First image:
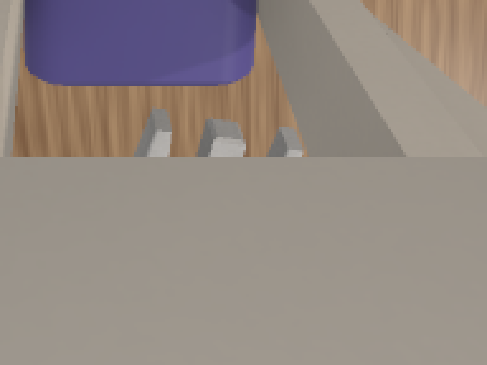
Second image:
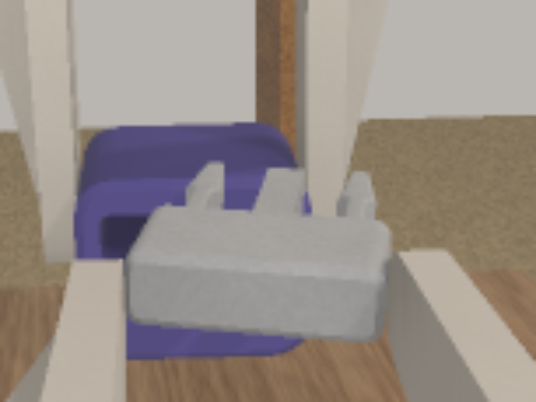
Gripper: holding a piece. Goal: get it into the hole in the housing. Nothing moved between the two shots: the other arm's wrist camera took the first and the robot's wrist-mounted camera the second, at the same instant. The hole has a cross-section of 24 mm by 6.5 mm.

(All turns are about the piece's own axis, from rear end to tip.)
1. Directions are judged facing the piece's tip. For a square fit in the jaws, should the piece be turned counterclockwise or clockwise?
Clockwise

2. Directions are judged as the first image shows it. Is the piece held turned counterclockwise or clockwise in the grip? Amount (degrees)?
2 degrees counterclockwise

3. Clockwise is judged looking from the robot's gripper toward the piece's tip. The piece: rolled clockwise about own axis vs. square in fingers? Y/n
Yes
